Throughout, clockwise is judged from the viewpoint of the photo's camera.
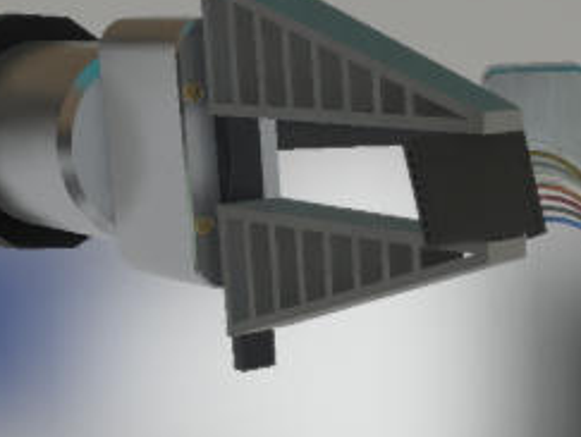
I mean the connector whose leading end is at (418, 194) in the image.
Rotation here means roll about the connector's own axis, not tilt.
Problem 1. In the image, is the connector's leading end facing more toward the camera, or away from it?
toward
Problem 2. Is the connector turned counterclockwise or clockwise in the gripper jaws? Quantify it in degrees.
counterclockwise, 19°
